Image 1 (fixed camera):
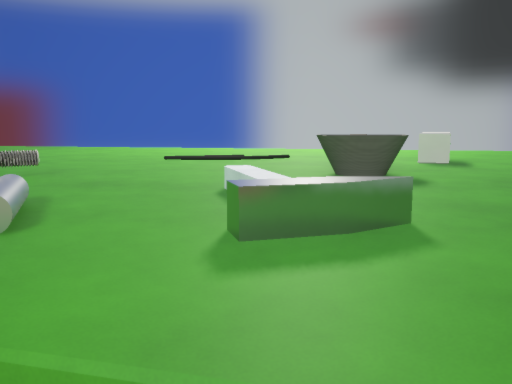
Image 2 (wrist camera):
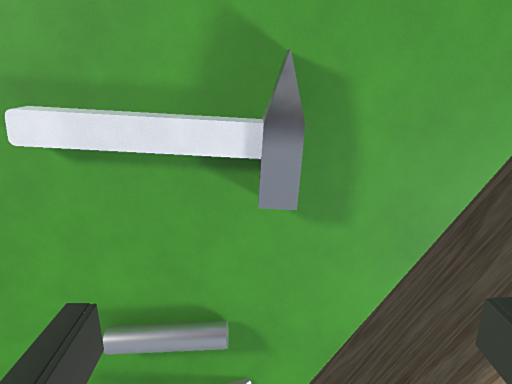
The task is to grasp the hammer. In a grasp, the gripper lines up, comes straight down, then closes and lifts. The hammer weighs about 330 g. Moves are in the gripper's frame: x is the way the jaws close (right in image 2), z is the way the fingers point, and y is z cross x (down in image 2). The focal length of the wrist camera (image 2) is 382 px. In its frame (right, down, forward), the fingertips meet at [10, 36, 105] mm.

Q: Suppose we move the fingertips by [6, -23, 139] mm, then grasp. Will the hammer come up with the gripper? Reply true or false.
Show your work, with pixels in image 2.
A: Open fingertips: [193, 143] and [366, 141]
Their height above the table: 11 mm
Way in: a finger hits the hammer at [189, 155].
Answer: false
